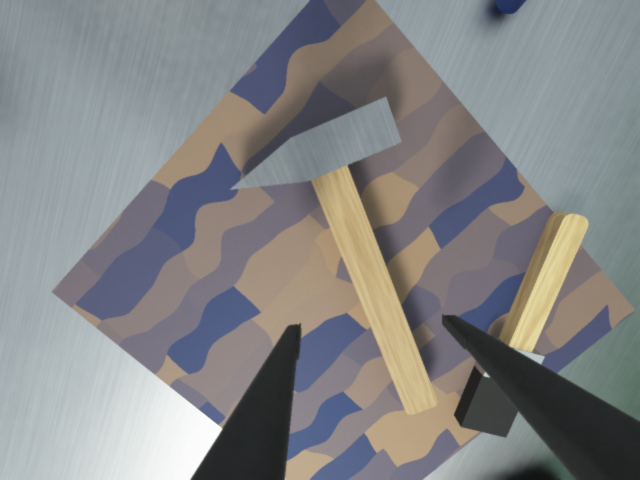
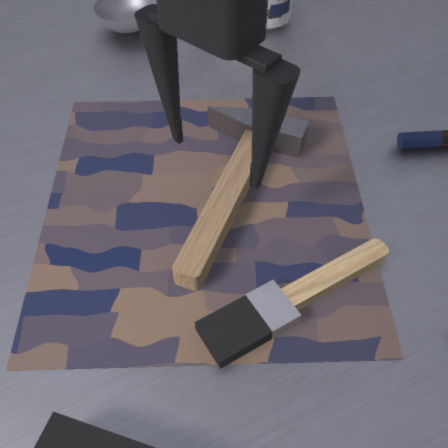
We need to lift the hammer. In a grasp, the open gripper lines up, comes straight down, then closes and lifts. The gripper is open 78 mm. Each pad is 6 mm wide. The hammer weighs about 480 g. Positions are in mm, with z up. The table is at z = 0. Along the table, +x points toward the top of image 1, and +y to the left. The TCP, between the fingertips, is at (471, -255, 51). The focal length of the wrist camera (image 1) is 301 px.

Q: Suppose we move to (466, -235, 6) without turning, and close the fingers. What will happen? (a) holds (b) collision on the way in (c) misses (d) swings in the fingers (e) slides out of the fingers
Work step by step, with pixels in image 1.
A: Open fingertips: (275, 304) and (385, 297)
Their height above the table: 6 mm
Way in: a finger hits the hammer at (391, 309).
Answer: b

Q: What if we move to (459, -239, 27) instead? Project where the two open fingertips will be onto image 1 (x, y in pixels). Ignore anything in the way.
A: (277, 327) and (399, 320)
